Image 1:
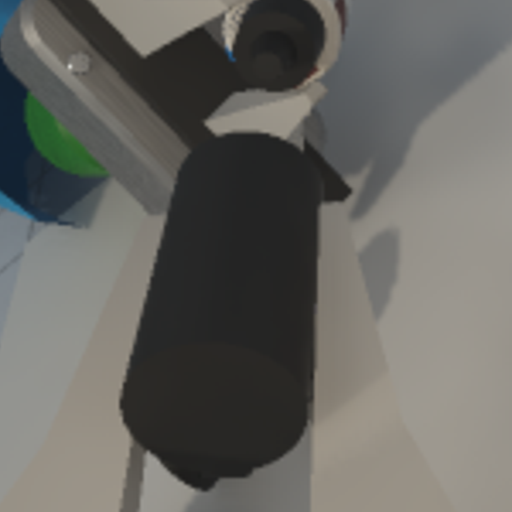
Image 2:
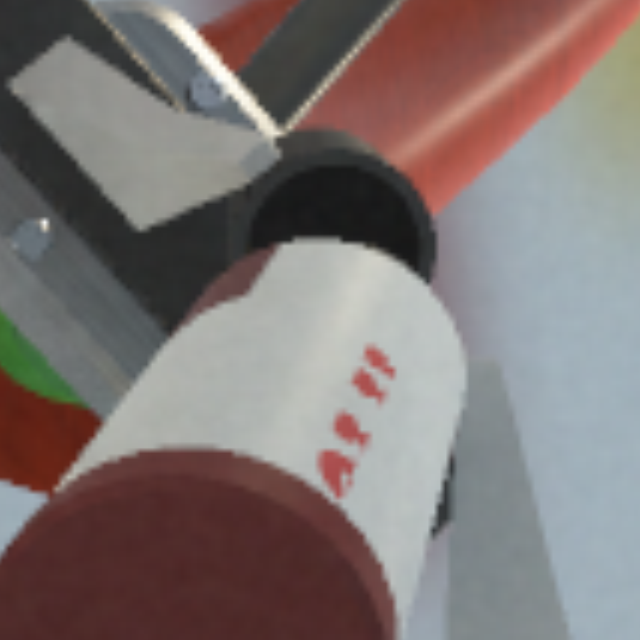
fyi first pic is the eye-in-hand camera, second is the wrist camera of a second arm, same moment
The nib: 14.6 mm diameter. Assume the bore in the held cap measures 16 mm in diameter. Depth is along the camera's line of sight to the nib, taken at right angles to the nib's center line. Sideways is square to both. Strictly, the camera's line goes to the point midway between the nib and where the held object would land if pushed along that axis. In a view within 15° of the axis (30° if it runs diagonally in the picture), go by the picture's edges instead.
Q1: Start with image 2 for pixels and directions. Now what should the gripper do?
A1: Swing the held cap's rear end 6 degrees right and 13 degrees closer to the camera, pivoting on its leading end. Shift the held cap 0.004 m right and 0.007 m closer to the camera. Then push it straight on.
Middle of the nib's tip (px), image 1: [267, 66]
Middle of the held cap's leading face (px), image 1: [250, 190]
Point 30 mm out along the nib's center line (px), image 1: [236, 135]
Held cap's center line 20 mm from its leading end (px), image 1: [232, 299]
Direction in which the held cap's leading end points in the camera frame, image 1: [-0.01, -0.51, 0.86]
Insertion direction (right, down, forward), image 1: [0.03, -0.28, 0.96]
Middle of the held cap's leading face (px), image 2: [334, 250]
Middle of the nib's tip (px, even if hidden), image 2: [360, 297]
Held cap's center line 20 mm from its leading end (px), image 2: [324, 227]
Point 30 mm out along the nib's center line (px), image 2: [406, 203]
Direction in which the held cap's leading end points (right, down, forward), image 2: [0.20, 0.02, -0.98]
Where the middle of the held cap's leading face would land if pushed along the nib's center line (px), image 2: [276, 350]
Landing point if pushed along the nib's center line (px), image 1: [278, 115]
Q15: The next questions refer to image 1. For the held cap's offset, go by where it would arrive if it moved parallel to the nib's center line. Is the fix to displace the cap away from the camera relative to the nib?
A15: No
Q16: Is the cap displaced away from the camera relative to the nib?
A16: Yes
